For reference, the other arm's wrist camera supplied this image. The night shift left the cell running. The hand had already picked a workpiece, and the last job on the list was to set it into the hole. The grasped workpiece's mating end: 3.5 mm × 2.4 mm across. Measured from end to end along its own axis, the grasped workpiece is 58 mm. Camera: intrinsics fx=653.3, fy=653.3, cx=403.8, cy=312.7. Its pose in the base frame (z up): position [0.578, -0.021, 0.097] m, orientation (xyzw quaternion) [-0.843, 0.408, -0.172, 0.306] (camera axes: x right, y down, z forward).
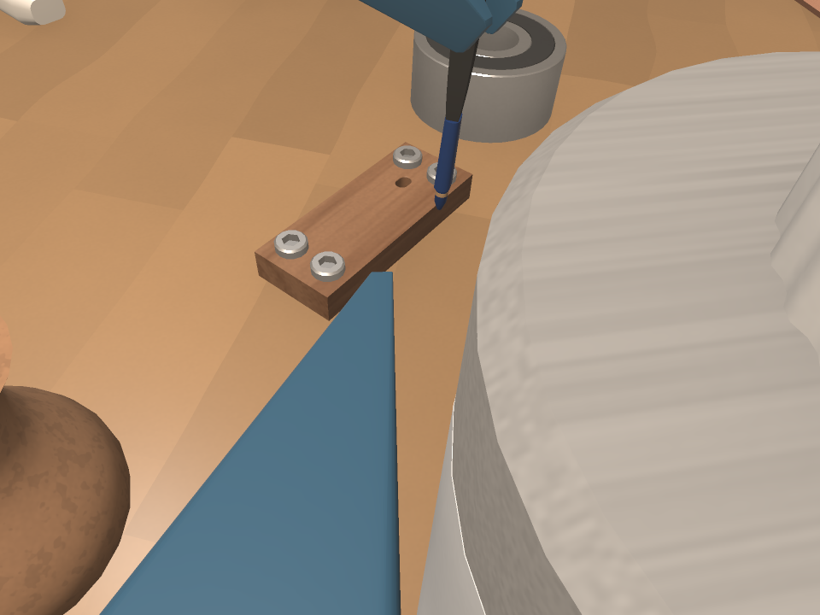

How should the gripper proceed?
Tilt the workpiece's back end 3° to the left and 4° toward the viewer, pivoting on its leading end. Roll it 24° clockwise, as seen from its back end. Move the workpiece 0.0079 m to the left and 0.0145 m away from the viewer. Then push it straight in.
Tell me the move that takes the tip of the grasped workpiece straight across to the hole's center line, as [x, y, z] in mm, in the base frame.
[7.6, 14.7, 0.0]
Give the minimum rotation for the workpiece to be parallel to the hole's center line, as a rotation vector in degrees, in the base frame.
[0, -5, 0]
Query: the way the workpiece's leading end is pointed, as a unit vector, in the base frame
[-0.09, 0.00, -1.00]
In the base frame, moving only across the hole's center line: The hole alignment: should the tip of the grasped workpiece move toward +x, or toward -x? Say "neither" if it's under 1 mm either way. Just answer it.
+x
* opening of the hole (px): (403, 181)
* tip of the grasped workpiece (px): (439, 207)
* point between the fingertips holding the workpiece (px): (492, 29)
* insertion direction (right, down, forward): [-0.04, 0.66, 0.75]
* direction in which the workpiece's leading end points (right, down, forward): [-0.09, 0.71, 0.70]
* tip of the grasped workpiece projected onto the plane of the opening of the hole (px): (437, 228)
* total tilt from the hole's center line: 5°
